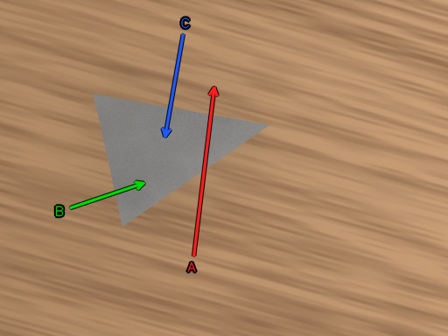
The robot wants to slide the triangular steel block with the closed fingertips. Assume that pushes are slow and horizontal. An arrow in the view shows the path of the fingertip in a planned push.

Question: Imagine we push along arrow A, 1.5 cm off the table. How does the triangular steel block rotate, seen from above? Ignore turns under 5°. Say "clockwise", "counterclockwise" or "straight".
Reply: counterclockwise
